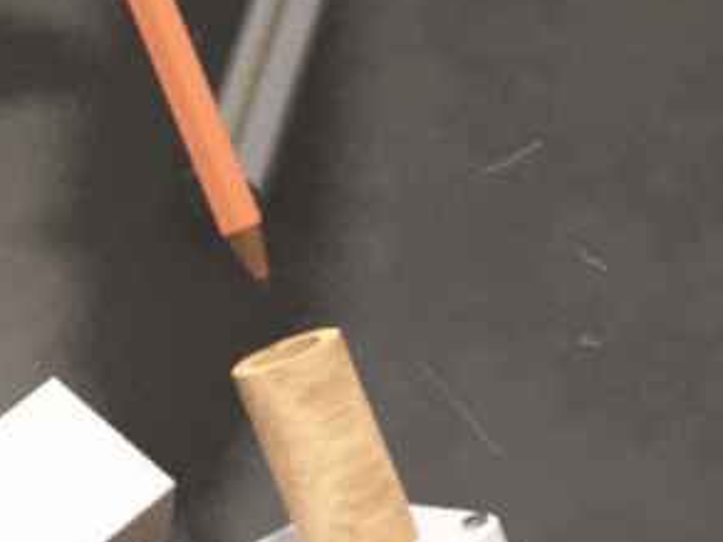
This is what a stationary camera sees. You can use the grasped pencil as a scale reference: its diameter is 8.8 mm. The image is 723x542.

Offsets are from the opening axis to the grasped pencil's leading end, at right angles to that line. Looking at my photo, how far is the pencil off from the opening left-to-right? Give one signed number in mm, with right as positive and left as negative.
+1 mm
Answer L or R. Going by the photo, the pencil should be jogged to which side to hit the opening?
L
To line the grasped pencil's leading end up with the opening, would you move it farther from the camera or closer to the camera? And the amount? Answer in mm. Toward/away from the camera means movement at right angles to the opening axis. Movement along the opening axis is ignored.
Can't tell exactly from this view: somewhere between 7 mm closer and 5 mm farther. I'd look again from closer, or from another side.
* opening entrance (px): [285, 351]
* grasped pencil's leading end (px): [268, 294]
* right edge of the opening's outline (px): [320, 338]
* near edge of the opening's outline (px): [288, 358]
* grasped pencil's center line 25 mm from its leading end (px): [220, 173]
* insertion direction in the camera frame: [0.37, 0.93, 0.07]
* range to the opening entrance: 54.3 cm
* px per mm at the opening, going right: 5.2
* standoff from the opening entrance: 12 mm
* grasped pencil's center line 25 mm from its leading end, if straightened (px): [220, 173]
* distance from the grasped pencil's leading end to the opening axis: 2 mm
